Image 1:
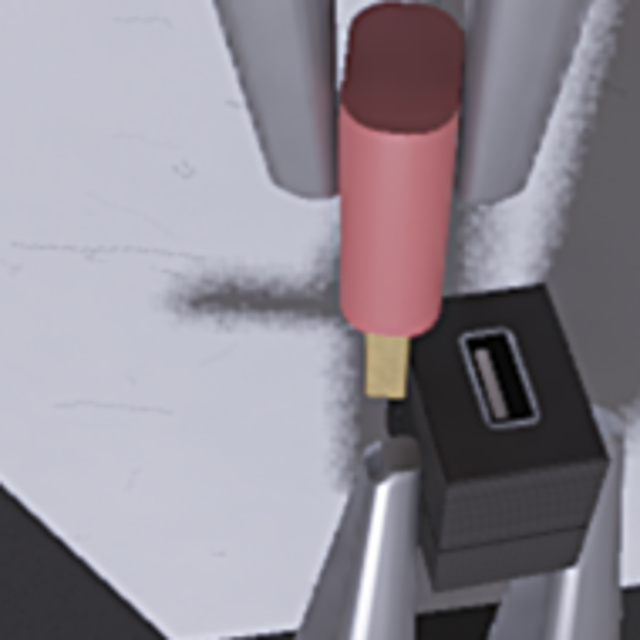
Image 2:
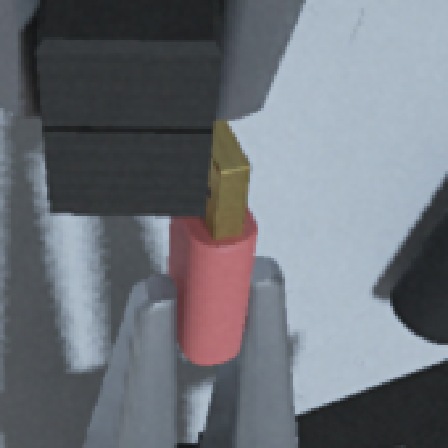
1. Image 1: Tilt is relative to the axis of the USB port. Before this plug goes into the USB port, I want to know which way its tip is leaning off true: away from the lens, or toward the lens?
Away from the lens
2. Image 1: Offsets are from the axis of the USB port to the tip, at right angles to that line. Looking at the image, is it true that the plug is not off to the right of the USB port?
Yes
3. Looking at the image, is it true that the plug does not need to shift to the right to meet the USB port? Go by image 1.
No
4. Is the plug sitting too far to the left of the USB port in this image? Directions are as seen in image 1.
Yes
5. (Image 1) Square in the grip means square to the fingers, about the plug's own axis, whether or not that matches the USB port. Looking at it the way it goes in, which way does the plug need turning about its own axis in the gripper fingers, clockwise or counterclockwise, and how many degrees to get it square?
3° counterclockwise
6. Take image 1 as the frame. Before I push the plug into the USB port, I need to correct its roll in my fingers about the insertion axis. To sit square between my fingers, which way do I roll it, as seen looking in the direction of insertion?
Counterclockwise
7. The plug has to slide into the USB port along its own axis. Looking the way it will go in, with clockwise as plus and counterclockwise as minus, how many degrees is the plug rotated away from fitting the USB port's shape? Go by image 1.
+17°
